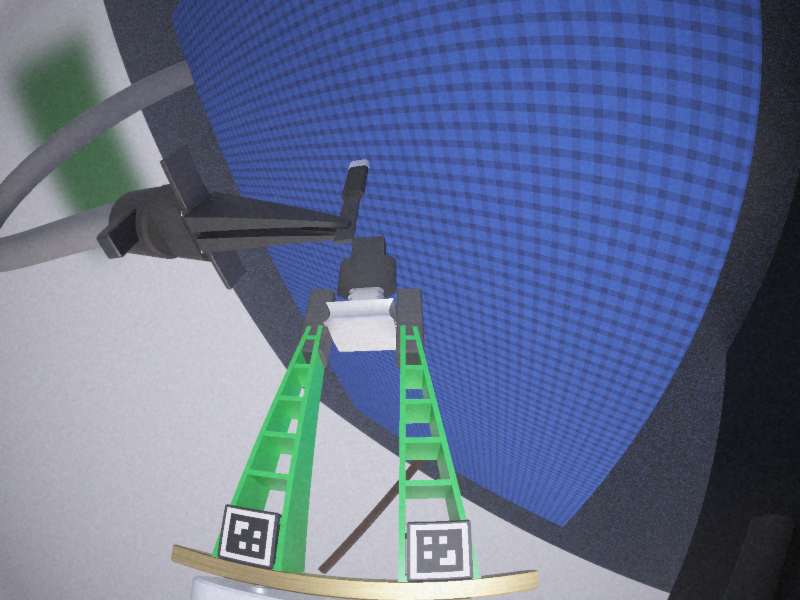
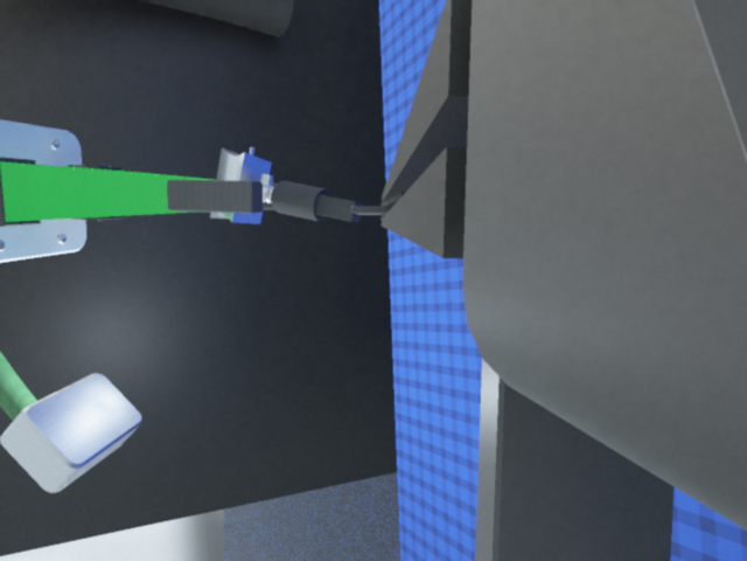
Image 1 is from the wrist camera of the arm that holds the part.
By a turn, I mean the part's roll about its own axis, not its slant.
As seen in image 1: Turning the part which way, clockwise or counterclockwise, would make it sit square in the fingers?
Clockwise
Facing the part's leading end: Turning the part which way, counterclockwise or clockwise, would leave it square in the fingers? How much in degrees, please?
4° counterclockwise
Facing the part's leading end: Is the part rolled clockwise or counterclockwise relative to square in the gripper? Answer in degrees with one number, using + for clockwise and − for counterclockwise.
4
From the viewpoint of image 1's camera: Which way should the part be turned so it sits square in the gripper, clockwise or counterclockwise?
Clockwise
